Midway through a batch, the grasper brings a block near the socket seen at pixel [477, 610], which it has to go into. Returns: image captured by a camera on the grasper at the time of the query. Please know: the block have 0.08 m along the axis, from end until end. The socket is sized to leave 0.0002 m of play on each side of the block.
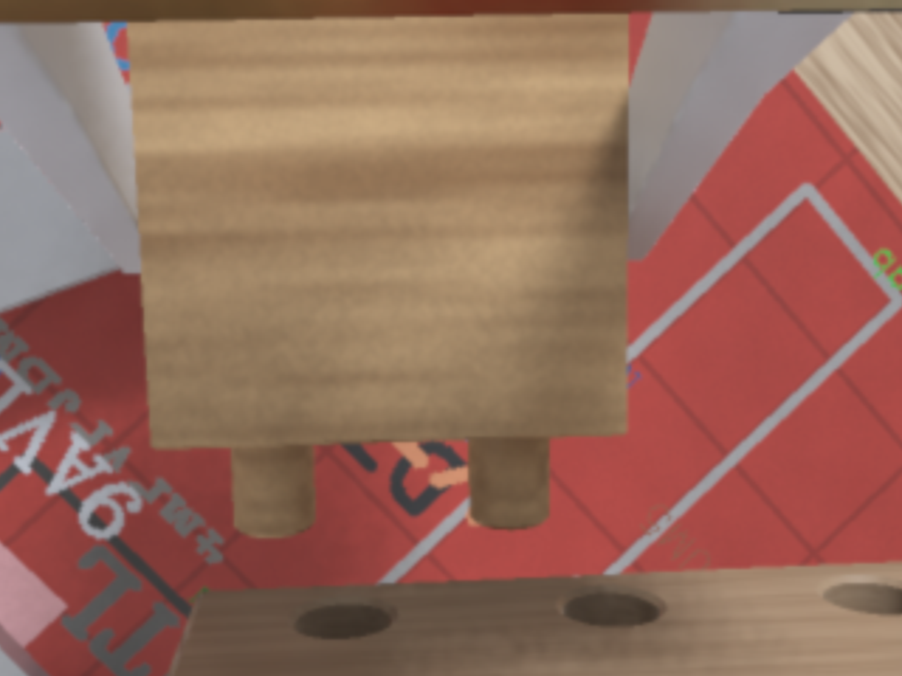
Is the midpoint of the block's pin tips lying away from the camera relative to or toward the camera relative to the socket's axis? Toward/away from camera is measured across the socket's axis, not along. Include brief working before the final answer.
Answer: Tip at [392, 522], socket at [477, 610]
Gap along the axis ≈ 3.0 mm
Pushed straight in, it lands at [393, 550]
Its miss has a component of 62.4 px away from the camera
Scale that way ≈ 3.7 px/mm
Offset = 62.4 / 3.7 = 16.9 mm
=> away
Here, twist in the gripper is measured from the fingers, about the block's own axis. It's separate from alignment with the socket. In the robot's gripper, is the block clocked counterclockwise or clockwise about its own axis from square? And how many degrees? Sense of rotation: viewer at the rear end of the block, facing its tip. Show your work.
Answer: Across its tip, its midline runs from [236, 528] to [548, 517]
Square in the fingers, that would run from [236, 528] to [548, 517]
So it's rolled about 0°
=> 0°
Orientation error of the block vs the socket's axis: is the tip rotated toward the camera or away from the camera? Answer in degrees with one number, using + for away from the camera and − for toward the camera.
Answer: 0
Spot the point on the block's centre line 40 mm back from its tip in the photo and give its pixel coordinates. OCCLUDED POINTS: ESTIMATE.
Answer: [382, 137]
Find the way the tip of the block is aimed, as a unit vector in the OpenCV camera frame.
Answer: [0.02, 0.99, 0.15]
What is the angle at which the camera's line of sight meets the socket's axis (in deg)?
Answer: 68°
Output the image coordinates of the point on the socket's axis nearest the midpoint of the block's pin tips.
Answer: [477, 579]
